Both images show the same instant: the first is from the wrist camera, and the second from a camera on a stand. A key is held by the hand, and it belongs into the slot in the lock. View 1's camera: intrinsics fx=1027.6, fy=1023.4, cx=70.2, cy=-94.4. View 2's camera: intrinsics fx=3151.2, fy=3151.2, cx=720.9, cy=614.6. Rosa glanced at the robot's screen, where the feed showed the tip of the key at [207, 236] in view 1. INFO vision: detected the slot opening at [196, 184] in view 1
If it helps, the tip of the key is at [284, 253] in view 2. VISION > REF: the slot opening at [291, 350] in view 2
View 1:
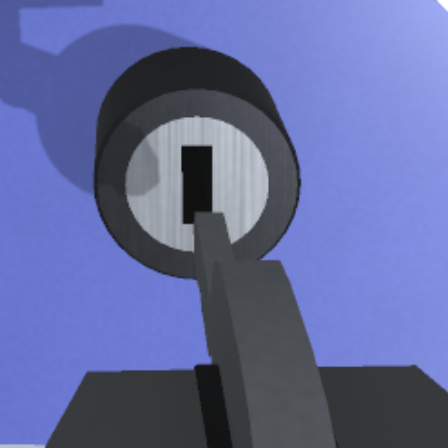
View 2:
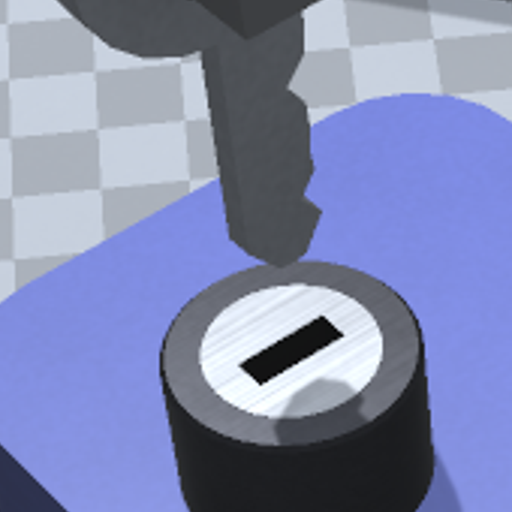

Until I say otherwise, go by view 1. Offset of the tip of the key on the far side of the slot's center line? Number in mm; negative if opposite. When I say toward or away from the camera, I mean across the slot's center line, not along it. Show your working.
View 1: leading end at [207, 236], slot at [196, 184]
View 2: leading end at [284, 253], slot at [291, 350]
Let g be the gap along the axis, d the offset away from view 1's camera, and s the offset to the right in view 1
s ≈ 0.1 mm
In view 1 it looks 4.2 mm out along the axis: 0.4 g + 0.92 d = 4.2
In view 2 it looks 6.7 mm out along the axis: 0.69 g + 0.47 d + 0.55 s = 6.7
Solving: g = 9.3 mm, d = 0.5 mm
Final answer: 0.5
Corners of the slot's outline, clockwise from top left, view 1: [181, 145], [211, 145], [211, 223], [181, 223]
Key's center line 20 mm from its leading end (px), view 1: [235, 380]
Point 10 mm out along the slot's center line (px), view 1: [205, 234]
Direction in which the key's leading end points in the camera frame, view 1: [0.04, -0.14, 0.99]
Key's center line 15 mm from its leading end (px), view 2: [261, 90]
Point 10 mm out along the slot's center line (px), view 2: [278, 251]
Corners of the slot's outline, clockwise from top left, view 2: [237, 365], [322, 315], [345, 336], [260, 386]
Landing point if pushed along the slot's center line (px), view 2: [296, 345]
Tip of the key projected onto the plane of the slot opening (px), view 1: [198, 190]

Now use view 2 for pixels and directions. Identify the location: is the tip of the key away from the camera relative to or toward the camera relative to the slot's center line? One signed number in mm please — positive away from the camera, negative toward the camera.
0.5
